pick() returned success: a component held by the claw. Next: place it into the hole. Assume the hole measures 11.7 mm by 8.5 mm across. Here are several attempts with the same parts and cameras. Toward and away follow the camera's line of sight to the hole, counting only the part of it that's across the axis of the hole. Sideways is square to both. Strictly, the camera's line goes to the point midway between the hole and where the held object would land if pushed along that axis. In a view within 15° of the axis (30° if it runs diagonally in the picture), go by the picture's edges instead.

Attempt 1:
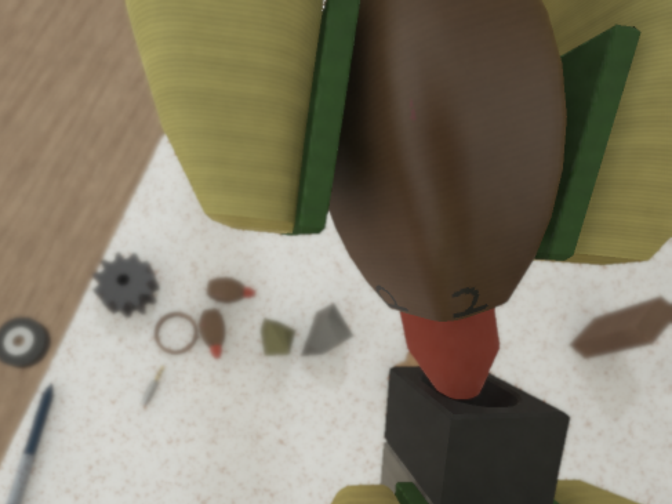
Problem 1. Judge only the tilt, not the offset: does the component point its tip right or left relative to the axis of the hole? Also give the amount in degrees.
right, 13°

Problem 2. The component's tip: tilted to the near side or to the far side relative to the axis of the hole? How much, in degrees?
far side, 9°

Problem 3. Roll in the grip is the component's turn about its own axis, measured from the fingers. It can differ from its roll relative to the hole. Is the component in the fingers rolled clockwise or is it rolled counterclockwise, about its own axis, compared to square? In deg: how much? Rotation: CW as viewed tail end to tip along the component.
counterclockwise, 8°
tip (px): (457, 389)
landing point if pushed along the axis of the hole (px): (456, 396)

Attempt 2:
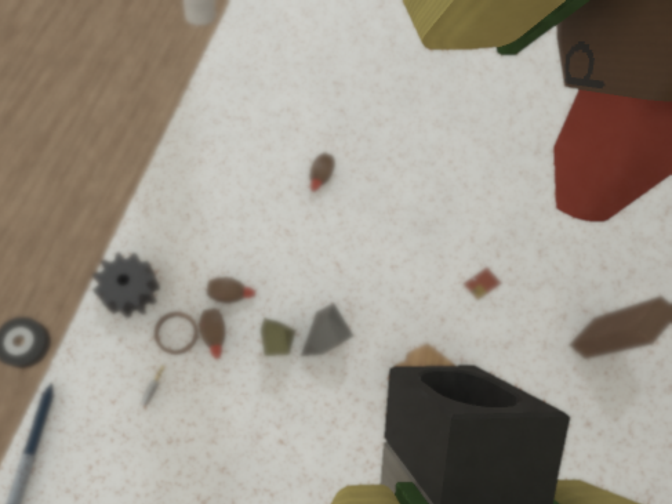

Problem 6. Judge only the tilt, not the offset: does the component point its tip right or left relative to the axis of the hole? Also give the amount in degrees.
left, 14°

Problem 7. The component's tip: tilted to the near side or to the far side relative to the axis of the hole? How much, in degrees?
far side, 21°
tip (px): (580, 212)
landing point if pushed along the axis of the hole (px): (546, 396)

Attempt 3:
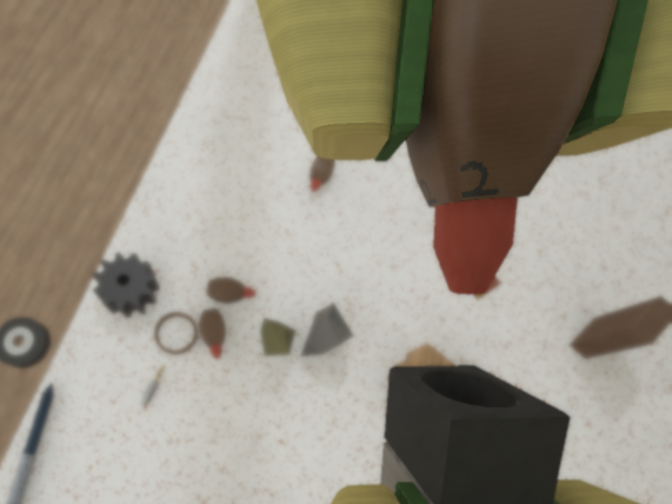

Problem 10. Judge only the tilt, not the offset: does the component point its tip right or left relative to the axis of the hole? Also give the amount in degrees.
right, 3°

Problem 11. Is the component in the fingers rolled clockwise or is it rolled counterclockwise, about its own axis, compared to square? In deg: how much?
0°
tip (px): (466, 291)
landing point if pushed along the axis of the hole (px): (455, 378)

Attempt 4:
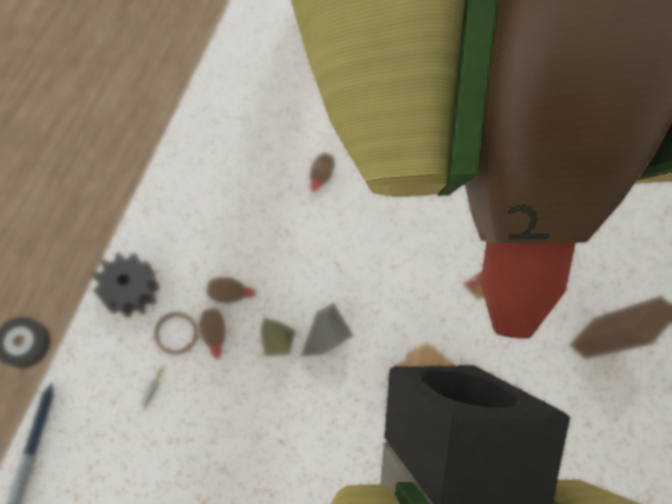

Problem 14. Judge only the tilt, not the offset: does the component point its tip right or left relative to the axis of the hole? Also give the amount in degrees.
left, 1°

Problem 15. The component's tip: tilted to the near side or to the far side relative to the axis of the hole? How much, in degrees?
0°

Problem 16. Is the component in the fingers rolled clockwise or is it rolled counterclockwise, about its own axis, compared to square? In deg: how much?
0°
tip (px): (511, 333)
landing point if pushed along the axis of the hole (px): (502, 387)

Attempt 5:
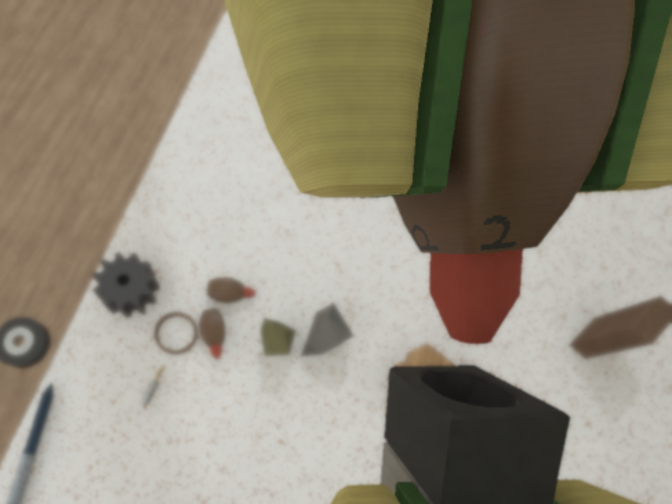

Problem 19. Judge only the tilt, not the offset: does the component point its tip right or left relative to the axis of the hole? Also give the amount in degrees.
right, 5°

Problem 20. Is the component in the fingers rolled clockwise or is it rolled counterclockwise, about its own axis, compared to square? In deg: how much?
0°
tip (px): (469, 339)
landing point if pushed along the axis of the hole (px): (463, 385)

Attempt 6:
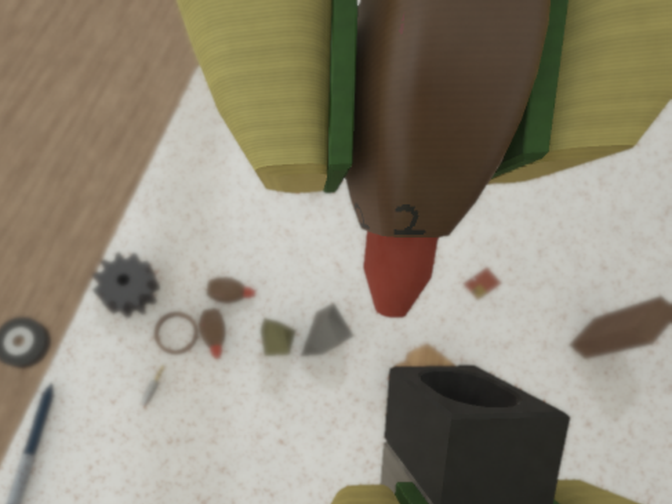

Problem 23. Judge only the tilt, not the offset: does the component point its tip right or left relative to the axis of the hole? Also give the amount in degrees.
left, 3°

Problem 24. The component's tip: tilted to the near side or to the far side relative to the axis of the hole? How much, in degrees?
far side, 5°

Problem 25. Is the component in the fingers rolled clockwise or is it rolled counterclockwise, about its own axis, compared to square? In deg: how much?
counterclockwise, 9°
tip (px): (390, 312)
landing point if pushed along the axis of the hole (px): (385, 370)

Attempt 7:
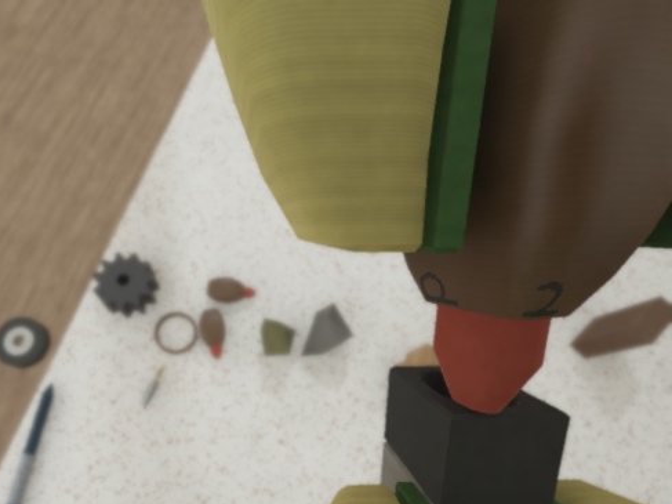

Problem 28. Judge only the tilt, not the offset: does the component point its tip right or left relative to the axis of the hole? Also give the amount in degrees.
0°

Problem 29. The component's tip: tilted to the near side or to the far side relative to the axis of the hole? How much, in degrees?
0°

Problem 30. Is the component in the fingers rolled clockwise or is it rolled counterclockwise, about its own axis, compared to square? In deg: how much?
counterclockwise, 14°
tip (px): (475, 403)
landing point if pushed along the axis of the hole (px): (475, 407)

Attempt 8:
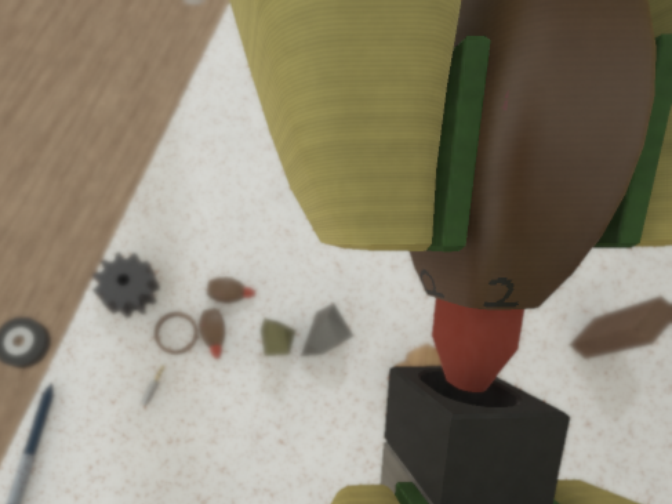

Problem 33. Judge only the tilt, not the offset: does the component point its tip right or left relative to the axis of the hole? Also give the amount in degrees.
0°

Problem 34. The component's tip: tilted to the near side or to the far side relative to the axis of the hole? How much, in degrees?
0°

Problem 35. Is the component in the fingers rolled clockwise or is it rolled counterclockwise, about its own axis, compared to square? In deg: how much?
0°
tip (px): (465, 384)
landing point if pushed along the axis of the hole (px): (465, 385)
